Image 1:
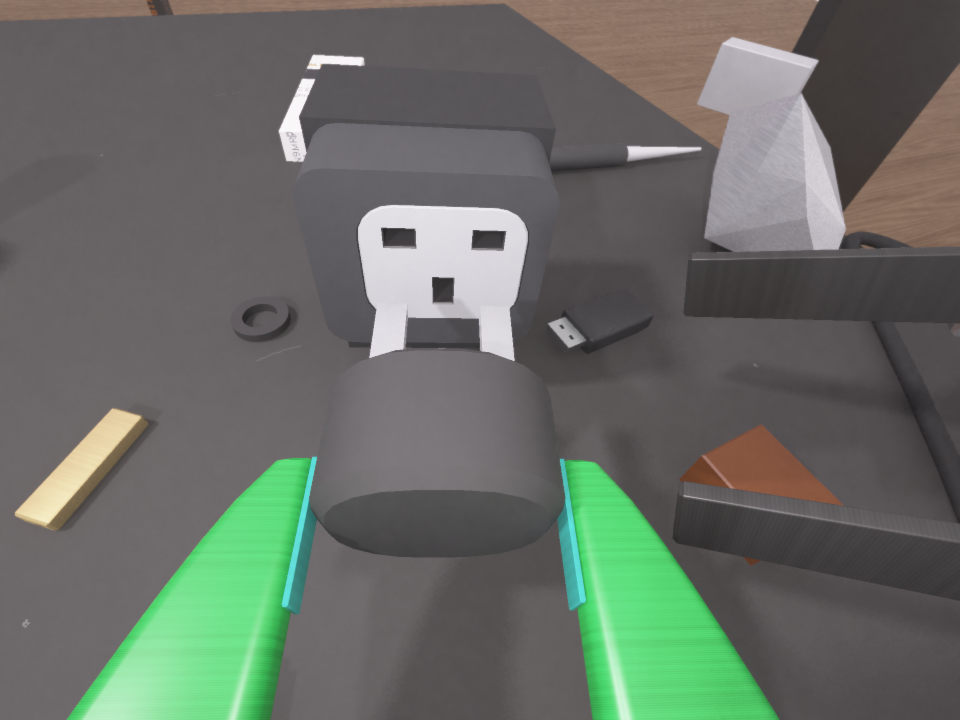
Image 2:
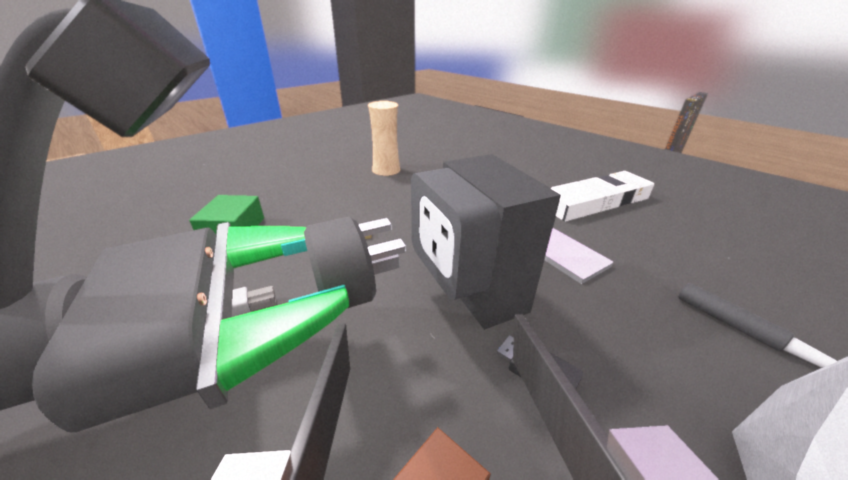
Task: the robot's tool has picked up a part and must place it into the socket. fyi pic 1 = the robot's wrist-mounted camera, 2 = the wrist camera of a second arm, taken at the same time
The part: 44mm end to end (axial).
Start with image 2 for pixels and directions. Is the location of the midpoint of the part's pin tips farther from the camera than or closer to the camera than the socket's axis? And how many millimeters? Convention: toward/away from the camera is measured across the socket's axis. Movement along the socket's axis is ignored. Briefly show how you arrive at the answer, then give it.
Image 2: tip at (397, 248), socket at (434, 236)
Image 1: tip at (443, 337), socket at (443, 269)
Let g be the gap along the axis, d the offset away from image 2's camera, and s the offset downward in image 2
s ≈ 1.6 mm
In image 2 it looks 20.9 mm out along the axis: 0.93 g + 0.38 d = 20.9
In image 1 it looks -0.3 mm across the axis (right is positive): -0.81 d + 0.58 s = -0.3
Solving: g = 21.9 mm, d = 1.5 mm
Answer: Farther, 1.5 mm

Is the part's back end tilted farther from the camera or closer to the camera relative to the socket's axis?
Farther

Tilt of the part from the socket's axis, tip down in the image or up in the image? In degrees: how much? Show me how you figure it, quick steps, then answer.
Tip at (397, 248)
30 mm back along its center line: (342, 263)
If it were straight, that would be at (342, 262)
The difference has a component of 0.7 px down in the image
At about 1.97 px/mm, that's 0.7 / 1.97 = 0.4 mm
Its back end leans asin(0.4 / 30) = 1° that way, so its tip points up in the image
Answer: Up, 1 deg

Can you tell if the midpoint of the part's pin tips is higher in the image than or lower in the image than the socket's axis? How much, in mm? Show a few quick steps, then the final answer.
Tip at (397, 248), socket at (434, 236)
Gap along the axis ≈ 22.0 mm
Pushed straight in, it lands at (434, 239)
Its miss has a component of 2.9 px down in the image
Scale that way ≈ 1.8 px/mm
Offset = 2.9 / 1.8 = 1.6 mm
Answer: Lower, 1.6 mm

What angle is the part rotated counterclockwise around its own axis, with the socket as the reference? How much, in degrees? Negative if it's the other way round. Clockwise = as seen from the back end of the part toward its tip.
0

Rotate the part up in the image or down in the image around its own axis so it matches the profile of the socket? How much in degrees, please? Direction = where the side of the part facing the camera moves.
0 deg
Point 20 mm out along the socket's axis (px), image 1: (444, 325)
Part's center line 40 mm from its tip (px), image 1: (439, 504)
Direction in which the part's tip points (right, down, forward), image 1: [-0.02, -0.79, 0.61]
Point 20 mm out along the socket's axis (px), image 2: (401, 245)
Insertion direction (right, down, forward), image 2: [0.91, -0.22, 0.35]
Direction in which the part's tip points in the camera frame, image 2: [0.92, -0.24, 0.31]
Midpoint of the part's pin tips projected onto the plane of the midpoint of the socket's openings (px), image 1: (442, 276)

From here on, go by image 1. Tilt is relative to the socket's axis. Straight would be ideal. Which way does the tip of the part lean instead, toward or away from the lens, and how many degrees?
Toward the lens, 2°

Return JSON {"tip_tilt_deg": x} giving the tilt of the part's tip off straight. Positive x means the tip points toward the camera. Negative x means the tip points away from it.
{"tip_tilt_deg": 2}
